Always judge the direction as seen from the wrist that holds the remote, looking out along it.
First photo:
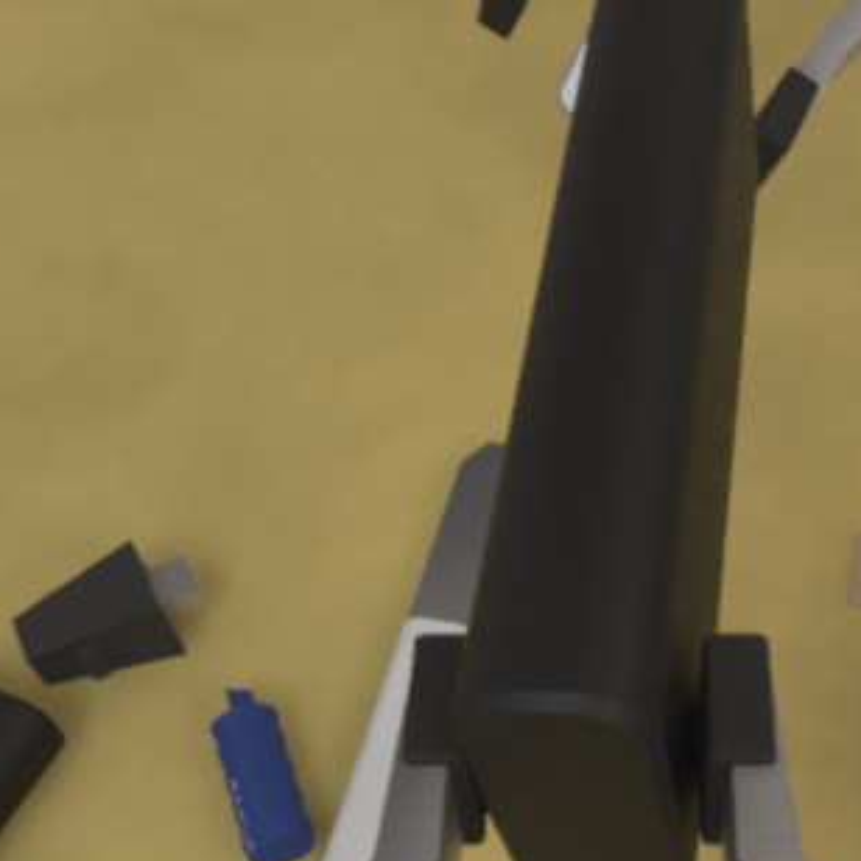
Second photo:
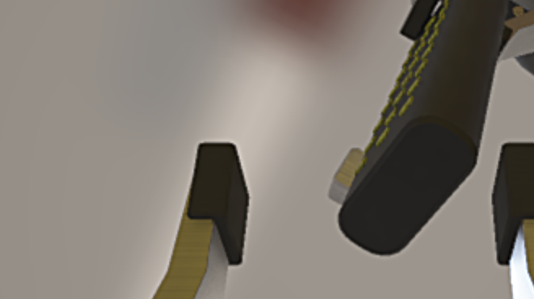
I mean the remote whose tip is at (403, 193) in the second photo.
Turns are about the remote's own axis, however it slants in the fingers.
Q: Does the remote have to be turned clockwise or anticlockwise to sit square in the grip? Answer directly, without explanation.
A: clockwise
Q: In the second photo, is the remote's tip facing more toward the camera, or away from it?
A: toward
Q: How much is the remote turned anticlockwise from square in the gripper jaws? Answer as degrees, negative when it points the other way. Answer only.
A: 8
